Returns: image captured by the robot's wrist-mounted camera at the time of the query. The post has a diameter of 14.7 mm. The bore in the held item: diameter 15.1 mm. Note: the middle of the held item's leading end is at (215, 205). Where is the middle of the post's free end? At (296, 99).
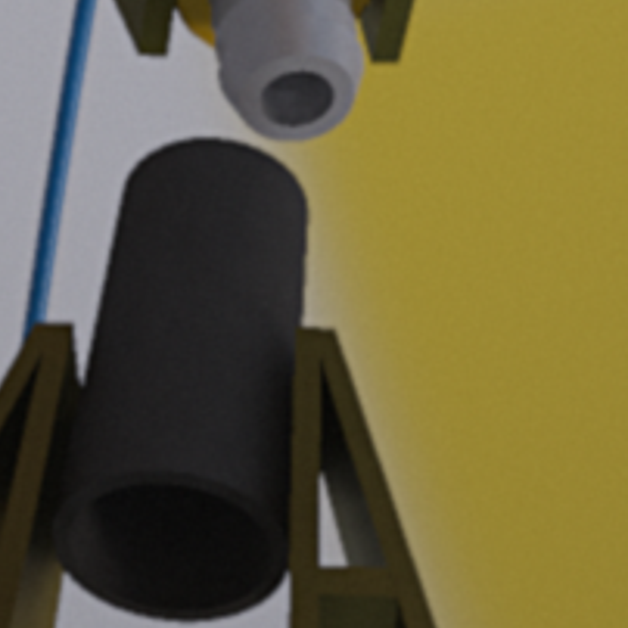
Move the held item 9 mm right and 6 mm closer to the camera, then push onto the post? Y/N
No. Tilt the held item's tail end 10° right and 4° farther from the camera, pivoting on its leading end. Then make that move, and guide it straight on.
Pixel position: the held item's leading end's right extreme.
(308, 203)
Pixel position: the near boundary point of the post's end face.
(291, 55)
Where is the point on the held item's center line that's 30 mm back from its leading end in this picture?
(176, 506)
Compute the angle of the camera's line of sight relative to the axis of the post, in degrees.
45°
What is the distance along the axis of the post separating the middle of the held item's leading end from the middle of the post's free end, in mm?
6 mm
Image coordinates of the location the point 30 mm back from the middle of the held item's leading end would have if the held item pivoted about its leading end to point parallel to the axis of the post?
(248, 515)
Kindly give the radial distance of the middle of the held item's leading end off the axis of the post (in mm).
11 mm
